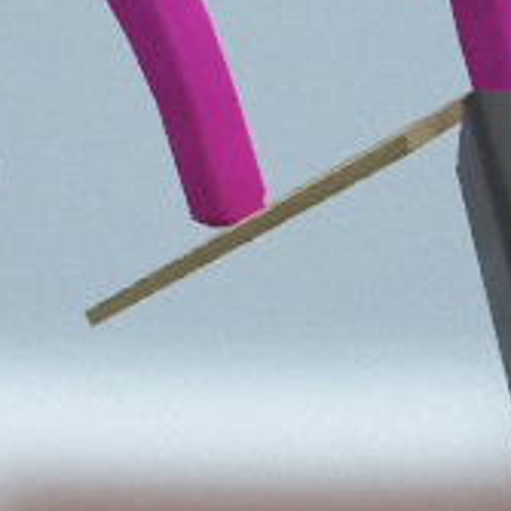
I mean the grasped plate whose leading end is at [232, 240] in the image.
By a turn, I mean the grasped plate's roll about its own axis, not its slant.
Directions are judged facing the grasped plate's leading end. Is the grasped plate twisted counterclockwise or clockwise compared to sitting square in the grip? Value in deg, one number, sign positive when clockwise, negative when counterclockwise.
-15.8
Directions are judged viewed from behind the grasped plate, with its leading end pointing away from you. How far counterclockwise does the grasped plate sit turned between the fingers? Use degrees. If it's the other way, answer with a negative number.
-15.8
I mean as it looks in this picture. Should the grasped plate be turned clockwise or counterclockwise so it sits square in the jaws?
Clockwise
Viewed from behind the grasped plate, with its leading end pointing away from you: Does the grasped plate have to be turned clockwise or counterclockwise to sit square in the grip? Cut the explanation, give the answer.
Counterclockwise
